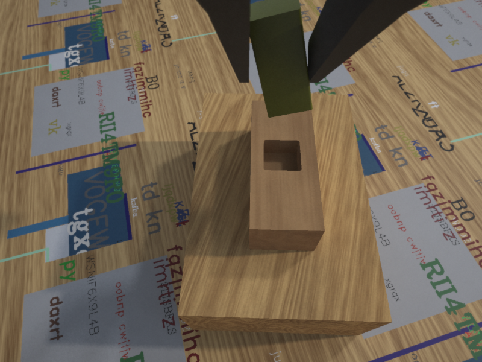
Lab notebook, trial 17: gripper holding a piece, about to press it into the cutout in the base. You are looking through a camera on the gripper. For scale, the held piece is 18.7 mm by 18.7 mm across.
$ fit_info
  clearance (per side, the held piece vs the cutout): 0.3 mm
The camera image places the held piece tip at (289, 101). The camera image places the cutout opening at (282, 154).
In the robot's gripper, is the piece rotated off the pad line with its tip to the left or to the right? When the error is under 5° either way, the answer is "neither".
right
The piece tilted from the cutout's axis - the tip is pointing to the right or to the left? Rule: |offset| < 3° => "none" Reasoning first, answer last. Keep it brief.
Tip at (289, 101)
30 mm back along its center line: (277, 34)
If it were straight, that would be at (298, 42)
The difference has a component of 22.7 px to the left
At about 2.72 px/mm, that's 22.7 / 2.72 = 8.3 mm
Its upper end leans asin(8.3 / 30) = 16° that way, so its tip points to the right
Answer: right
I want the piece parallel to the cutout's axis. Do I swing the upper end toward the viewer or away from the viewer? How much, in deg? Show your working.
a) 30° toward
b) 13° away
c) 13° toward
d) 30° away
If it were straight, the piece would be seen about 45° from end-on
It's seen about 58° from end-on
Its upper end leans 58 - 45 = 13° away from the viewer, so its tip points toward the viewer
Answer: c
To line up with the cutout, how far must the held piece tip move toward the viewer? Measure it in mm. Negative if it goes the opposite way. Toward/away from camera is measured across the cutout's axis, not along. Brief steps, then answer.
Tip at (289, 101), cutout at (282, 154)
Gap along the axis ≈ 35.1 mm
Pushed straight in, it lands at (281, 149)
Its miss has a component of 5.3 px away from the viewer
Scale that way ≈ 1.54 px/mm
Offset = 5.3 / 1.54 = 3.4 mm
Answer: +3.4
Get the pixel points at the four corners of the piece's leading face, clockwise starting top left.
(267, 94), (308, 86), (312, 109), (268, 117)
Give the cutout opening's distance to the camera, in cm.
17.4 cm
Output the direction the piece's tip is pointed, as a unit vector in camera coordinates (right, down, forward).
[0.25, 0.70, 0.67]
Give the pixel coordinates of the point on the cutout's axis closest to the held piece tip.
(289, 107)
